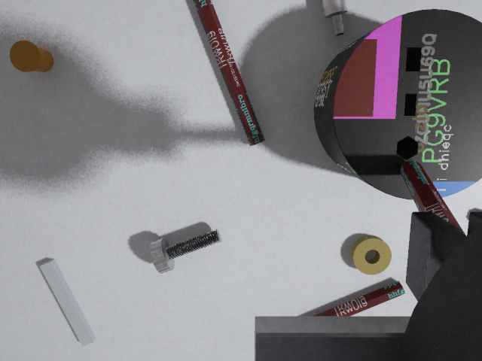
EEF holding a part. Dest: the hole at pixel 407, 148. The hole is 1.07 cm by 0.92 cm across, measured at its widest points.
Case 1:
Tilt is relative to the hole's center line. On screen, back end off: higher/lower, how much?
Lower, 15.3°
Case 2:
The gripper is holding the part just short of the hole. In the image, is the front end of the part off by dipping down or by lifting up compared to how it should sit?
up
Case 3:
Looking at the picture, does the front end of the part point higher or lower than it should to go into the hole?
higher
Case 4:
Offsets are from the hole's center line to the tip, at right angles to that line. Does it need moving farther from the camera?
No.
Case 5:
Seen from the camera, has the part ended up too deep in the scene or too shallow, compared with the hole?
Too deep
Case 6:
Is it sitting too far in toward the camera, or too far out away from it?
Too far out away from it
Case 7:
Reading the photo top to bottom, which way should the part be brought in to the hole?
Toward the top
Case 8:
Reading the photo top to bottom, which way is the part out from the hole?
Toward the bottom
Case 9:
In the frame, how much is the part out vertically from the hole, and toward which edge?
8.3 mm, toward the bottom edge
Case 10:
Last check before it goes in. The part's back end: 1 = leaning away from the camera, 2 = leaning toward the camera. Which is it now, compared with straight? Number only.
2
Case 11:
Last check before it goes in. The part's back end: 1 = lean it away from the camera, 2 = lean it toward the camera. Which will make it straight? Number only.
1
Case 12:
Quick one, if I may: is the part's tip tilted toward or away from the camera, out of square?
Away
